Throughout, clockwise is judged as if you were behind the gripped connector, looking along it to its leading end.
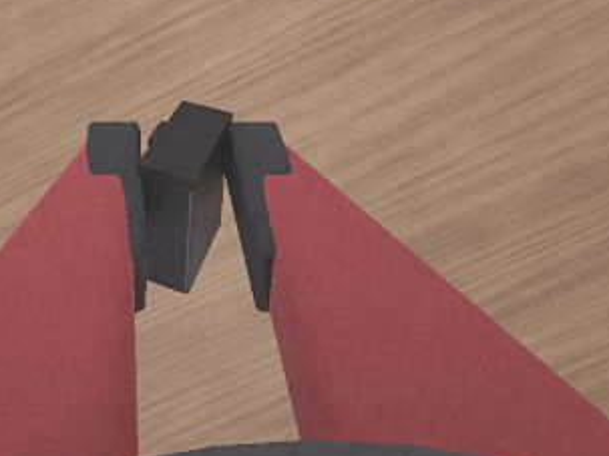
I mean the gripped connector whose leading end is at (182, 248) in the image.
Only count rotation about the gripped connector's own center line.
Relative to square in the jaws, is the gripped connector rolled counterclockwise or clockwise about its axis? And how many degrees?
clockwise, 25 degrees

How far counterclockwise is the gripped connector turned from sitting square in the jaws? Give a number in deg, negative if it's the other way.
-25
